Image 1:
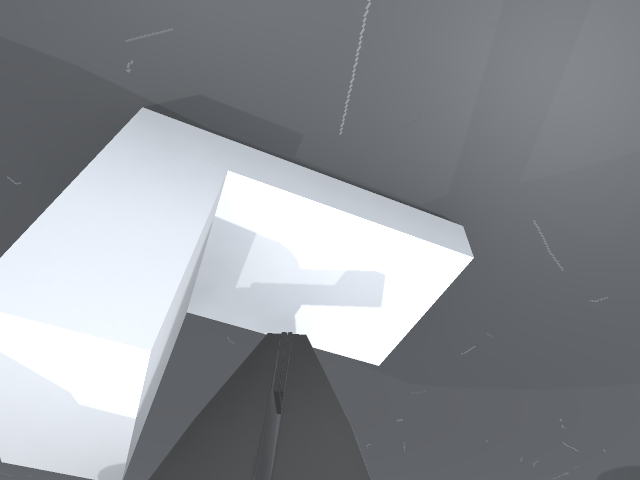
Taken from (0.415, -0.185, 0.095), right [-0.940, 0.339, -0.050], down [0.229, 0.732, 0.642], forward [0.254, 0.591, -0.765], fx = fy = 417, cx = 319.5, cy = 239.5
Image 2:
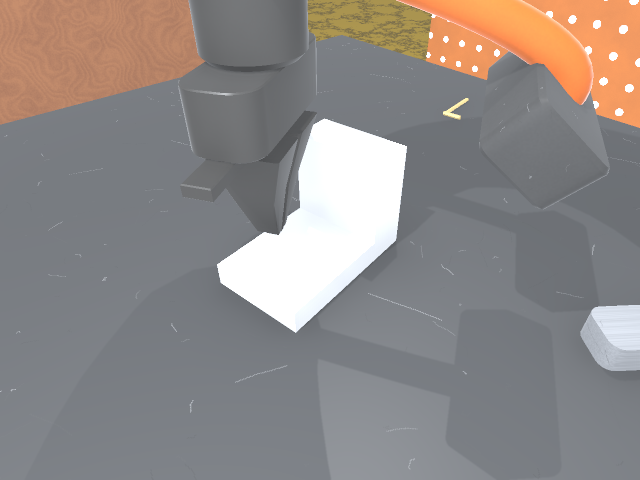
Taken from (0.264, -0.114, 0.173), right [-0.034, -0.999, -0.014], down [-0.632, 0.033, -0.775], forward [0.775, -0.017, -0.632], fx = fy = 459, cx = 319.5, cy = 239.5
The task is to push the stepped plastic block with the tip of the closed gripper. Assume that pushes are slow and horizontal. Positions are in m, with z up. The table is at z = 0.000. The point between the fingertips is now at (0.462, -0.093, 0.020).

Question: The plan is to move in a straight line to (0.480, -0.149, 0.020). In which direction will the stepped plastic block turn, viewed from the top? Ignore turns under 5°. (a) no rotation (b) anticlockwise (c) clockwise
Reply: c
